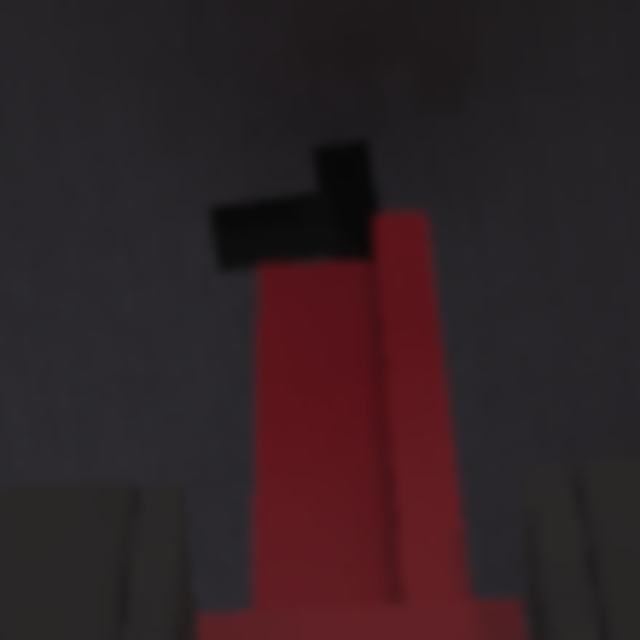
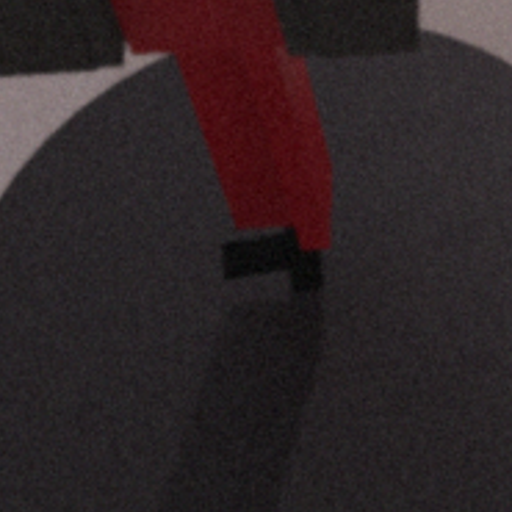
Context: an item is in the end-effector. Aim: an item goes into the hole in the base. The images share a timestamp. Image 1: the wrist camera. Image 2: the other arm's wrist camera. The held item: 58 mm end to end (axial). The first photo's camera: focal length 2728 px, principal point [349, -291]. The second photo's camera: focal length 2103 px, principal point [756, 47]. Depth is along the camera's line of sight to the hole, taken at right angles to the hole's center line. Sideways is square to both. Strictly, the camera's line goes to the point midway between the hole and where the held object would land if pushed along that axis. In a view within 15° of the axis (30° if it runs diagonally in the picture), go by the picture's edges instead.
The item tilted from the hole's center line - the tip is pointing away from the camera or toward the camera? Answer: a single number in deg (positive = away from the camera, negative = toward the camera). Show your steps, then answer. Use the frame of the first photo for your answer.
Tip at [344, 292]
30 mm back along its center line: [358, 595]
If it were straight, that would be at [352, 604]
The difference has a component of 9.3 px toward the camera
At about 18.82 px/mm, that's 9.3 / 18.82 = 0.5 mm
Its tail end leans asin(0.5 / 30) = 1° that way, so its tip points away from the camera
Answer: 1

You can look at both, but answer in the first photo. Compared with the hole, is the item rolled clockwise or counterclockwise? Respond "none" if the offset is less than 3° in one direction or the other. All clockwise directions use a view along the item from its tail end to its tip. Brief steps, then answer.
Across its tip, its midline runs from [260, 297] to [428, 288]
Matched to the hole, that would run from [261, 305] to [427, 280]
So it's rolled about 6° clockwise
Answer: clockwise

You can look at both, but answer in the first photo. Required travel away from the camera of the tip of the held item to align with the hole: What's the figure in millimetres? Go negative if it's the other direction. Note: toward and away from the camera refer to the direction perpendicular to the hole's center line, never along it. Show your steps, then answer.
The first photo: tip at [344, 292], hole at [296, 228]
The second photo: tip at [284, 210], hole at [271, 253]
Let g be the gap along the axis, d the offset away from the first photo's camera, and s the offset to the right in the first photo
s ≈ 2.7 mm
In the first photo it looks 3.6 mm out along the axis: 0.45 g + 0.89 d - 0.02 s = 3.6
In the second photo it looks 3.8 mm out along the axis: 0.47 g - 0.82 d - 0.32 s = 3.8
Solving: g = 9.1 mm, d = -0.5 mm
Answer: 0.5
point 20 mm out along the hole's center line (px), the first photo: [295, 401]
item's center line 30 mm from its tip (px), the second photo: [236, 54]
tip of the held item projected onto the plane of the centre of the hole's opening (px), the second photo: [297, 248]
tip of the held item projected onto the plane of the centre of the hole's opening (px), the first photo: [342, 220]
